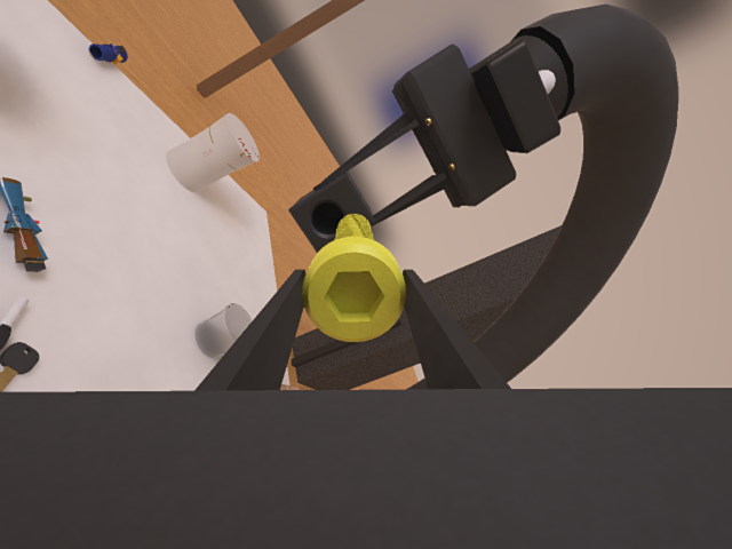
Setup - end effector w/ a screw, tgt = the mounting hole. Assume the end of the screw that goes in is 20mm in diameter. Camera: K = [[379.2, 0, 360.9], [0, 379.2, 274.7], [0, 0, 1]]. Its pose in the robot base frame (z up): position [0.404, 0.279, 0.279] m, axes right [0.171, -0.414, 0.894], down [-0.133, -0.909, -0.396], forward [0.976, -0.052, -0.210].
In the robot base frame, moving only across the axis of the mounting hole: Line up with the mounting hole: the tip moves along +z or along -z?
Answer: -z
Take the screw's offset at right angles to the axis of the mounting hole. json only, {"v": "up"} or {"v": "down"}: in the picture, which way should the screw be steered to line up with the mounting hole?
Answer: {"v": "up"}
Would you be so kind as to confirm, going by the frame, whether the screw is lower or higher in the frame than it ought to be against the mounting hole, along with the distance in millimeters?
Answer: Lower, 2.0 mm
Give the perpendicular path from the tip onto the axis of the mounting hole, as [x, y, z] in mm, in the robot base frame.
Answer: [-3.8, 8.6, -14.2]
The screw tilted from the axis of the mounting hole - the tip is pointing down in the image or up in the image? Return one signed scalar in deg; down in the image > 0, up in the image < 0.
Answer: 1
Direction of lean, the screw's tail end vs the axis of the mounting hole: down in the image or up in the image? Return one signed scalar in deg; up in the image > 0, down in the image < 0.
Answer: 1
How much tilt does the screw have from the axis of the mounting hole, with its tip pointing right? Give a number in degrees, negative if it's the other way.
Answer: 1
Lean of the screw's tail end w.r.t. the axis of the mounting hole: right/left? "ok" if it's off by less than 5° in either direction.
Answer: ok
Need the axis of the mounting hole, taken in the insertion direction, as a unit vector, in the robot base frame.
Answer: [0.96, 0.24, -0.11]
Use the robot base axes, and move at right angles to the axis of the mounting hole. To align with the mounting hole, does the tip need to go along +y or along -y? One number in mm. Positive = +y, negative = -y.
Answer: 8.6
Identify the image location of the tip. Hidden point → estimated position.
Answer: [354, 230]
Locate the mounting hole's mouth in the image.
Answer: [327, 219]
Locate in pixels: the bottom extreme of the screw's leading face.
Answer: [354, 245]
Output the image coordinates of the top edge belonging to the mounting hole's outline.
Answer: [327, 202]
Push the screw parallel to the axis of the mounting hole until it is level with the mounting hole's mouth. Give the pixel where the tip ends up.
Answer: [353, 222]
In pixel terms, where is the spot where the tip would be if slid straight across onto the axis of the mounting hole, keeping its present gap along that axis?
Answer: [325, 226]
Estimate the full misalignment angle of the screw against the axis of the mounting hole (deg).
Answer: 2°
